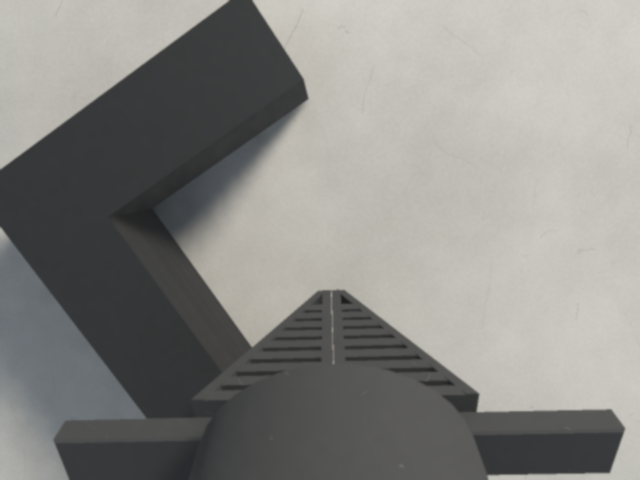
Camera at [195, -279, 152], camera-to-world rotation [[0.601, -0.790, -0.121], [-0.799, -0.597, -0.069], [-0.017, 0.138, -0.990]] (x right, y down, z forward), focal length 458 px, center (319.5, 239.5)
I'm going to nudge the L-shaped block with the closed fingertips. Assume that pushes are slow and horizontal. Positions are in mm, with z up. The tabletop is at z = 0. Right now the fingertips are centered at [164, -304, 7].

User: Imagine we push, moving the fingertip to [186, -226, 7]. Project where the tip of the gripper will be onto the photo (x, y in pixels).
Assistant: [170, 94]

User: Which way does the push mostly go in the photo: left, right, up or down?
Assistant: up

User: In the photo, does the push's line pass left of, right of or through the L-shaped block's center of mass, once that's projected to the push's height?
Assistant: Right of it

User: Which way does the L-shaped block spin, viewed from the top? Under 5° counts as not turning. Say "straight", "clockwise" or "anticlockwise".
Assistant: anticlockwise
